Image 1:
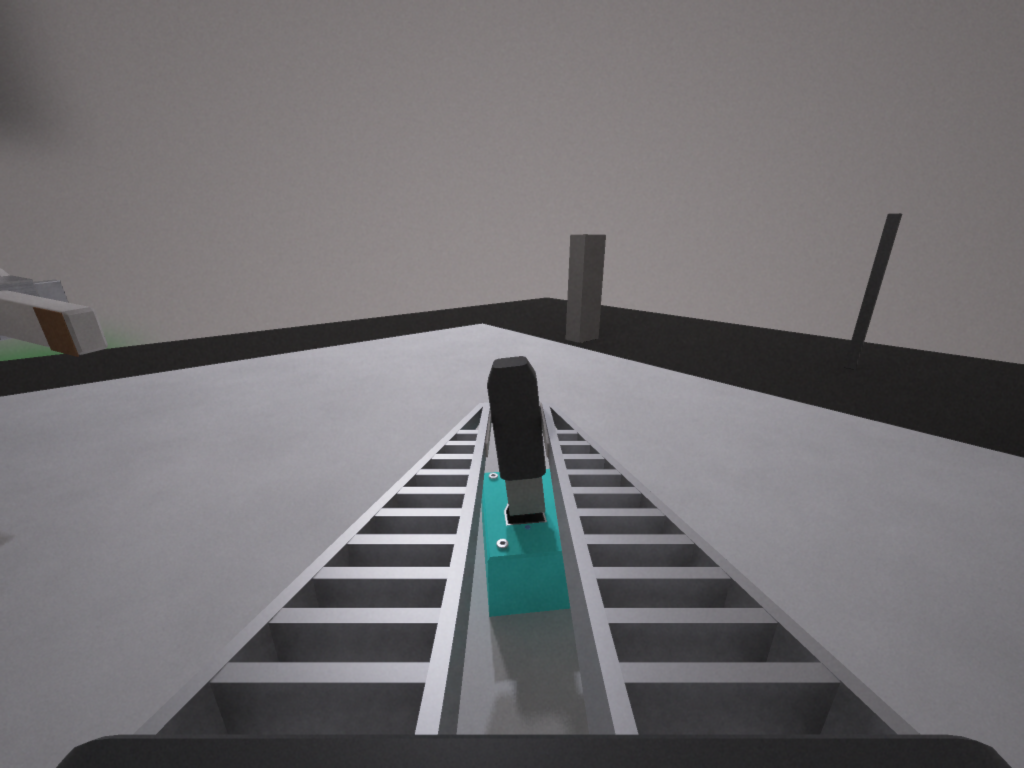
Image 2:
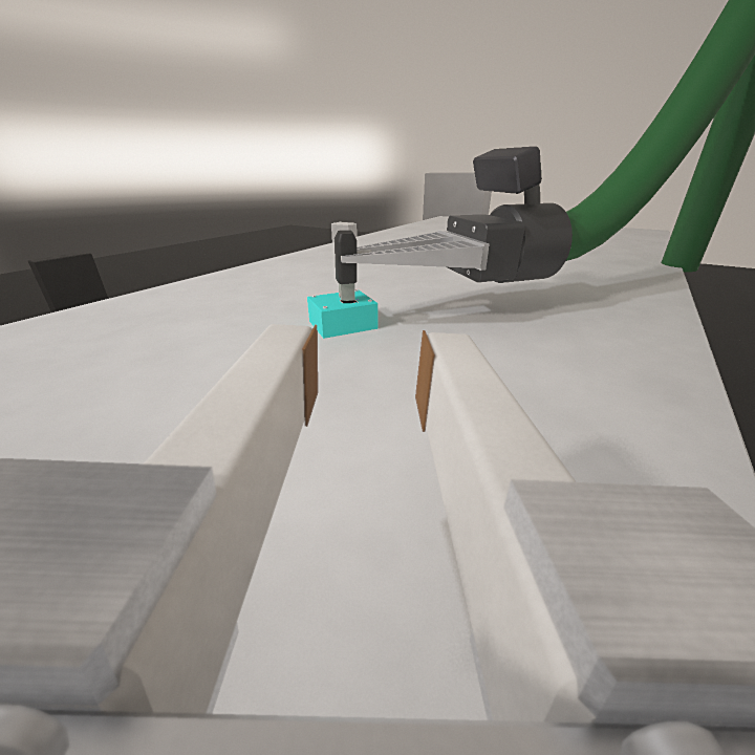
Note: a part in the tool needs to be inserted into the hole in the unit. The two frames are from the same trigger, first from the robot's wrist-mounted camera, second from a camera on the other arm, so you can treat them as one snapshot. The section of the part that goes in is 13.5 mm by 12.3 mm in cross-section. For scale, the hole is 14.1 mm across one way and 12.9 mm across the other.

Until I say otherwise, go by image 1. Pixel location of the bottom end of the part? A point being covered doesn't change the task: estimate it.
x=527, y=504
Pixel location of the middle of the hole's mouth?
x=524, y=511
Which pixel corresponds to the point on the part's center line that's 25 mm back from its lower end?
x=520, y=447
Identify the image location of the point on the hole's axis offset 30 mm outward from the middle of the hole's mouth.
x=524, y=443
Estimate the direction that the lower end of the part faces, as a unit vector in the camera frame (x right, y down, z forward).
[0.11, 0.94, 0.33]
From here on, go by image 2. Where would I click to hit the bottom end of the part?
x=346, y=297
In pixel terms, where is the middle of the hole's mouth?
x=348, y=301
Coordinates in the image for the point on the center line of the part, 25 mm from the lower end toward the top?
x=346, y=271
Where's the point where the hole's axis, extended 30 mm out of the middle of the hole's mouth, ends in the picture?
x=346, y=267
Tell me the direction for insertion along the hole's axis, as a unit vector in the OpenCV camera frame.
[0.00, 0.87, 0.50]
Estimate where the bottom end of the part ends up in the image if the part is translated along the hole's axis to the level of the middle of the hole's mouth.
x=346, y=300
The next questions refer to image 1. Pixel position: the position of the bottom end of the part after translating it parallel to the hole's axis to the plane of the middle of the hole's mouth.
x=527, y=510
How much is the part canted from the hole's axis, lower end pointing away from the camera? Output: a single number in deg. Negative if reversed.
0
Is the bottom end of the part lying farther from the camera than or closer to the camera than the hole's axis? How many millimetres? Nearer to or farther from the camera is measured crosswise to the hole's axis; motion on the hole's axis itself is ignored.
1.2 mm farther
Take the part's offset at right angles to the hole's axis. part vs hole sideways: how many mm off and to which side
1.2 mm, right
